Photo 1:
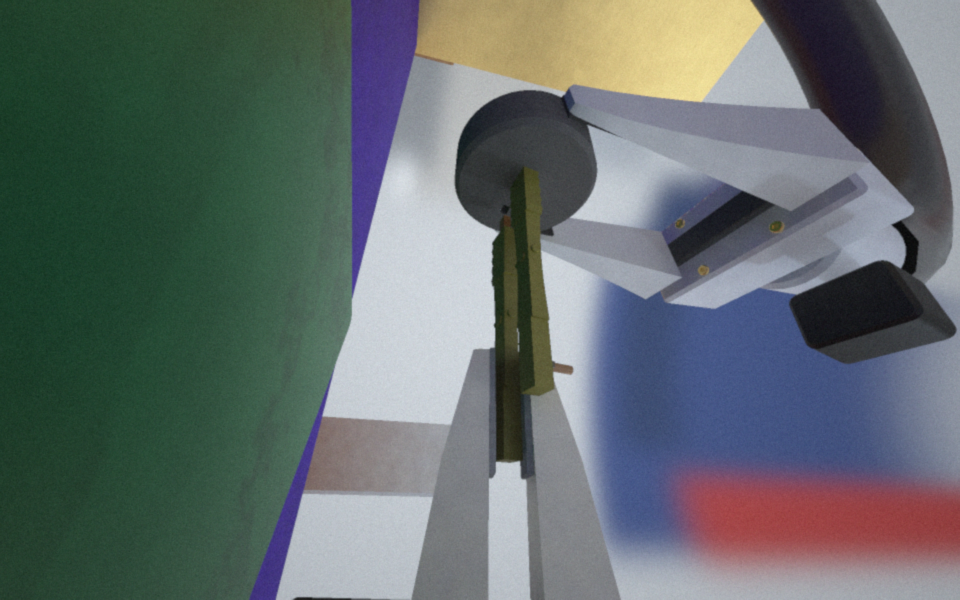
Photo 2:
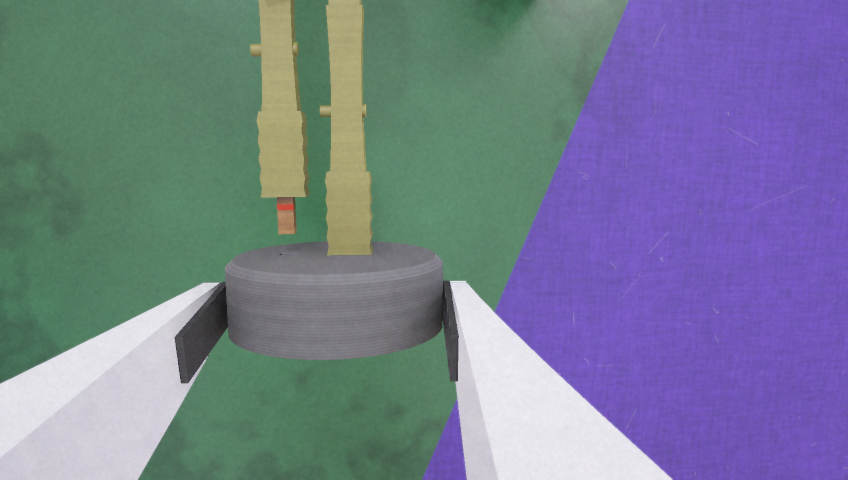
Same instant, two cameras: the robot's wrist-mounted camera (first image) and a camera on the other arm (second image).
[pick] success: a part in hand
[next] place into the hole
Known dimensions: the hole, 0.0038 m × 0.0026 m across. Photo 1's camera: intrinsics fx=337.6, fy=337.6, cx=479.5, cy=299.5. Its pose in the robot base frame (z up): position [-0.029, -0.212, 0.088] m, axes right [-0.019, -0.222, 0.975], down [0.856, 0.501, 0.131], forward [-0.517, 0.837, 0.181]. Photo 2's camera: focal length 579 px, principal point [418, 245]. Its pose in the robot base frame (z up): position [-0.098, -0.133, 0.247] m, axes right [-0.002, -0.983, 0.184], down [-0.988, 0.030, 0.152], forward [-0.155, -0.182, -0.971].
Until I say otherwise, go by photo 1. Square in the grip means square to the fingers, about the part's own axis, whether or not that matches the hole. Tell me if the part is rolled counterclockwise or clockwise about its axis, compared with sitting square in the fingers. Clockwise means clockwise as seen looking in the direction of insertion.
clockwise
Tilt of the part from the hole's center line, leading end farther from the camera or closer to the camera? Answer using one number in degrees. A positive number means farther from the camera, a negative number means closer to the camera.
-0.5
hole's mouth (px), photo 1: [504, 209]
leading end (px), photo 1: [504, 218]
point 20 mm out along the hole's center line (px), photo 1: [505, 252]
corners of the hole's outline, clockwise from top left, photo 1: [503, 204], [510, 207], [505, 214], [499, 212]
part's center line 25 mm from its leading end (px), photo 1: [505, 276]
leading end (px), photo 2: [287, 233]
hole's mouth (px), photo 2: [288, 253]
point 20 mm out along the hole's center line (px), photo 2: [284, 164]
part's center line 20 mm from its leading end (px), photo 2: [283, 143]
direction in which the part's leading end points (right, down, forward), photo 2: [0.01, 0.99, 0.15]
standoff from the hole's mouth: 4.6 mm
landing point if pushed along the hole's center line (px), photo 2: [288, 253]
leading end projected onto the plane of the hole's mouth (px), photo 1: [504, 209]
